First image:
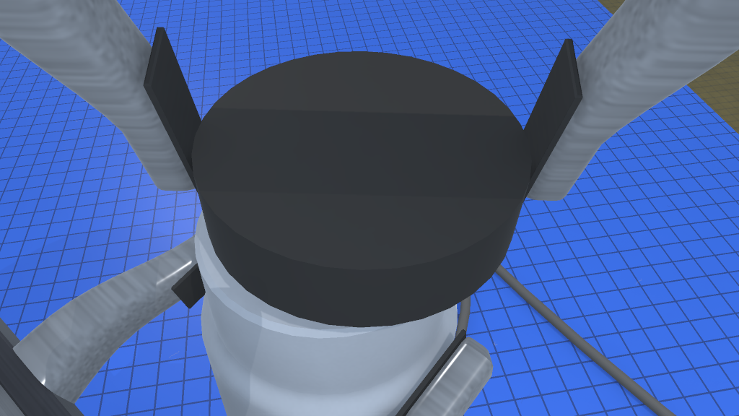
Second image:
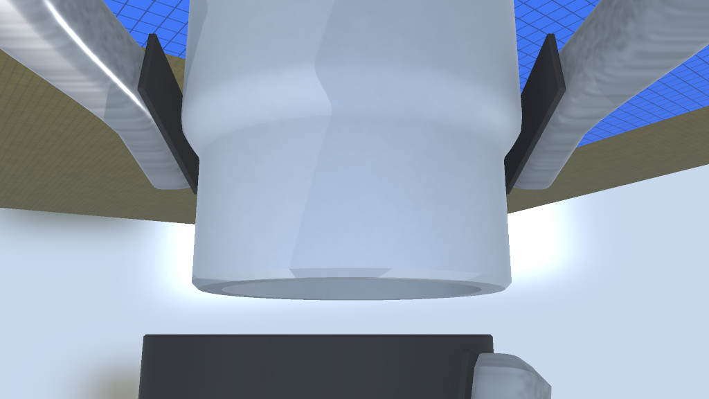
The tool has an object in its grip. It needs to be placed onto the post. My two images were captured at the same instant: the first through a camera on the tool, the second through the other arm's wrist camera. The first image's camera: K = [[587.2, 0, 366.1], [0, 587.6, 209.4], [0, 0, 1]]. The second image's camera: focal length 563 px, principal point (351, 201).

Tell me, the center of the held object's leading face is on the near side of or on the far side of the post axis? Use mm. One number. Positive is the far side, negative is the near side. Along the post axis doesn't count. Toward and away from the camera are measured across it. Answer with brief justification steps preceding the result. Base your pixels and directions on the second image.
The second image: leading end at (321, 334), post at (351, 291)
The first image: leading end at (361, 199), post at (328, 221)
Let g be the gap along the axis, d the offset away from the second image's camera, and s the offset to the right in the second image
s ≈ -4.7 mm
In the second image it looks 6.6 mm out along the axis: 1.0 g + 0.07 d = 6.6
In the first image it looks 5.8 mm across the axis (right is positive): 0.72 d - 0.69 s = 5.8
Solving: g = 6.4 mm, d = 3.6 mm
=> 3.6

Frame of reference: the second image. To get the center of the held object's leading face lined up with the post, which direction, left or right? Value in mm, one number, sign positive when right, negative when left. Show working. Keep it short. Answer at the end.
Leading end at (321, 334), post at (351, 291)
Gap along the axis ≈ 6.3 mm
Pushed straight on, it lands at (321, 293)
Its miss has a component of 30.2 px left
Scale that way ≈ 6.44 px/mm
Offset = 30.2 / 6.44 = 4.7 mm
=> 4.7
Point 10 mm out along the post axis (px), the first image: (326, 180)
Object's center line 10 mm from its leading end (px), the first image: (362, 154)
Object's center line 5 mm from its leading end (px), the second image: (320, 367)
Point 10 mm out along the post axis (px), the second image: (351, 359)
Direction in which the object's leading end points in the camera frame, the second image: [0.00, -0.97, 0.23]
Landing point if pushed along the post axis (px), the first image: (360, 224)
